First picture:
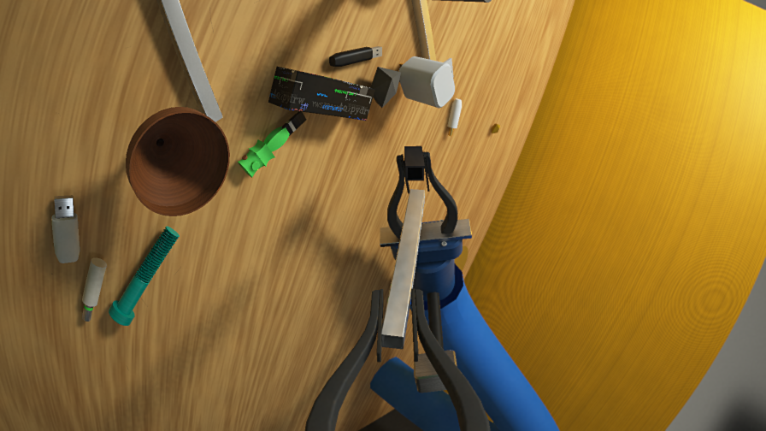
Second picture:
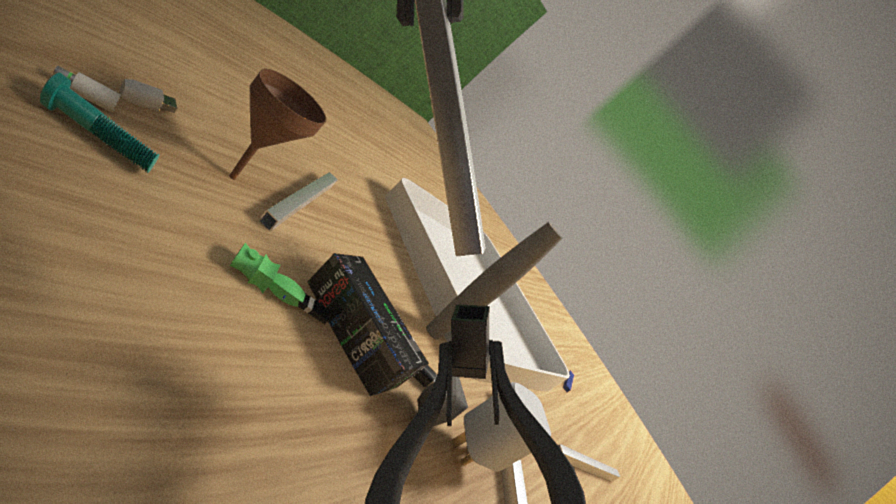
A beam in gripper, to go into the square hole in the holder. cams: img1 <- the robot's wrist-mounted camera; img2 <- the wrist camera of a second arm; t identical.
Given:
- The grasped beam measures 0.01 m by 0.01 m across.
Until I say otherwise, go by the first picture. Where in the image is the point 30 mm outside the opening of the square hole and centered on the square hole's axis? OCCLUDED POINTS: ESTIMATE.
[417, 200]

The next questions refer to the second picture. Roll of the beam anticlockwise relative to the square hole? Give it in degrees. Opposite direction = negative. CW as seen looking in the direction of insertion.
0

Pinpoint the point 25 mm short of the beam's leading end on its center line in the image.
[460, 183]

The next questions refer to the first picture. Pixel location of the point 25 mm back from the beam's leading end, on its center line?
[413, 218]

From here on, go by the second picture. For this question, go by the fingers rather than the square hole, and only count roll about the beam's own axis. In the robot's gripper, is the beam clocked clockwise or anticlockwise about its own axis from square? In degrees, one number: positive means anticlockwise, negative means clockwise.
0

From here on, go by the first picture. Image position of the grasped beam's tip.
[417, 195]

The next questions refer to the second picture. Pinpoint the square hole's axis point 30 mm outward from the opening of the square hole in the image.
[470, 238]

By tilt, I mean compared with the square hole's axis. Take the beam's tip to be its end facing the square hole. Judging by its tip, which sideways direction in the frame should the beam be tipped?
Left

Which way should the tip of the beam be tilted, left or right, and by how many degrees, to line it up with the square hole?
Left, 8 degrees

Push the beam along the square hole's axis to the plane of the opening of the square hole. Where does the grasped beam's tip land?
[471, 312]

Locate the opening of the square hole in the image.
[470, 312]

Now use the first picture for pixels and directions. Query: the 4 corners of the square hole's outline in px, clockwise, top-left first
[407, 167], [422, 167], [422, 179], [407, 179]

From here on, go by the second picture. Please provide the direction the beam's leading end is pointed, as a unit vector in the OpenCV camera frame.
[0.15, 0.97, 0.19]

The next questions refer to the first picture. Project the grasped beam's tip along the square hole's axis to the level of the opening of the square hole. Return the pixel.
[415, 173]

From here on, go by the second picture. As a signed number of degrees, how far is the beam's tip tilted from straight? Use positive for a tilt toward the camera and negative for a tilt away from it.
+8°

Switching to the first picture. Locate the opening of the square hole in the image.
[414, 173]

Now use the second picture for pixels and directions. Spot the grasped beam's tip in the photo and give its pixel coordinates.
[470, 252]

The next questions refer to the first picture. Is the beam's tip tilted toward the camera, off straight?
No.

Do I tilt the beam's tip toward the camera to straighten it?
Yes.
